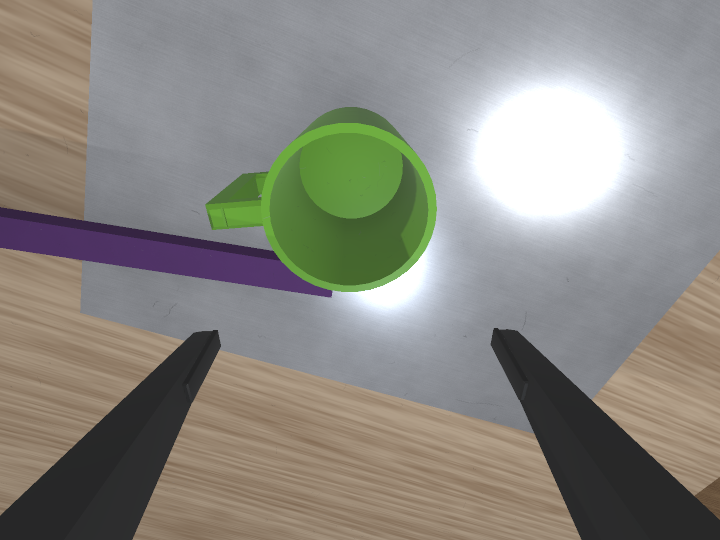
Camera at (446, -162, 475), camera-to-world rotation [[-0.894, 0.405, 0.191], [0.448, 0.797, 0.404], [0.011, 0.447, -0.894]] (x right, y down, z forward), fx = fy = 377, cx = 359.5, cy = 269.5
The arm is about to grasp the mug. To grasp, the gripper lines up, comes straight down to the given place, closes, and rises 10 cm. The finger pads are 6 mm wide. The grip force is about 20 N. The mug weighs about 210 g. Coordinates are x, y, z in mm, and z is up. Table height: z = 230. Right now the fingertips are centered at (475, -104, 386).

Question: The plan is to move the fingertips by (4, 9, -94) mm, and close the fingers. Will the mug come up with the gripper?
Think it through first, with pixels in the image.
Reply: Open fingertips: (281, 243) and (430, 243)
Their height above the table: 62 mm
Way in: clear.
The fingers overlap it by 34 mm from their tips.
They meet a corner or a slope.
That's too steep for friction to hold.
Answer: No
